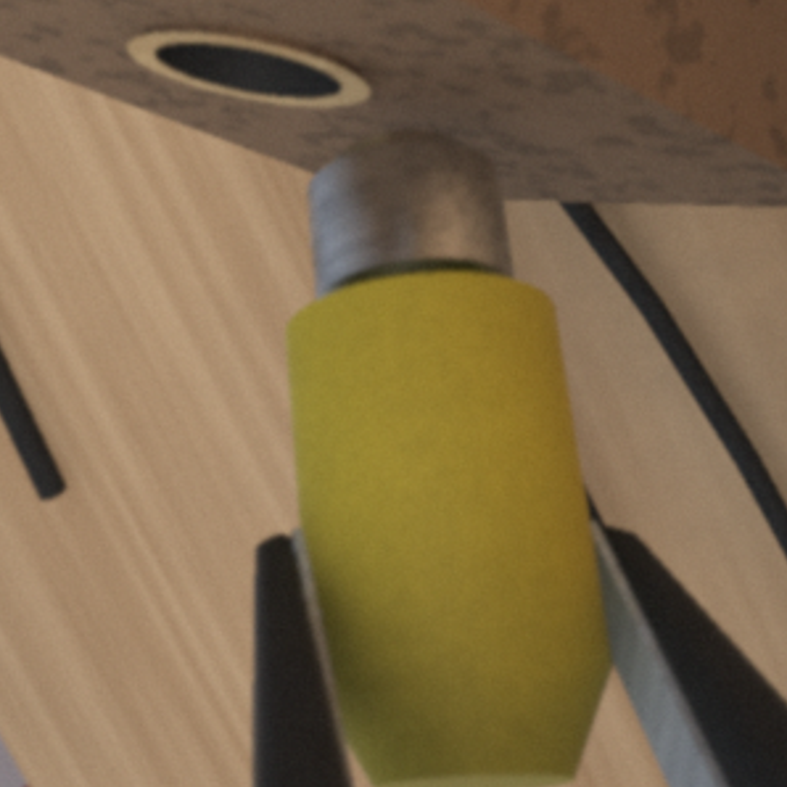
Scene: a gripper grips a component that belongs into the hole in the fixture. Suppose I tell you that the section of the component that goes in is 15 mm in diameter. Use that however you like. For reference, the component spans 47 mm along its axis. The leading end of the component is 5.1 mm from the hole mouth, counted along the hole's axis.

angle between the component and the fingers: 40 deg
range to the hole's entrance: 12.5 cm
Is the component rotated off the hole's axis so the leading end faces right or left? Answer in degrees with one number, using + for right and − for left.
-14
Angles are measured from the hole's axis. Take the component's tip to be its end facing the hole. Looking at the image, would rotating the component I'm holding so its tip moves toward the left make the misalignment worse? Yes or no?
Yes
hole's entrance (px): [247, 71]
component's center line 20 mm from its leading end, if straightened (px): [352, 409]
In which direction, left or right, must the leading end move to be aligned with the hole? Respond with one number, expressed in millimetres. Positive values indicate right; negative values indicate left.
-13.2
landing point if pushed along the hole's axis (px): [410, 100]
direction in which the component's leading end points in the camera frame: [-0.02, -0.90, 0.44]
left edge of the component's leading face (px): [333, 163]
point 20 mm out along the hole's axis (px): [198, 311]
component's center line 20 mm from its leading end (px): [427, 400]
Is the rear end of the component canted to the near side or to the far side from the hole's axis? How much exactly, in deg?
near side, 18 deg
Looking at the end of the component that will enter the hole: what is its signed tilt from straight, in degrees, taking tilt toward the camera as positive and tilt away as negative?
-18°
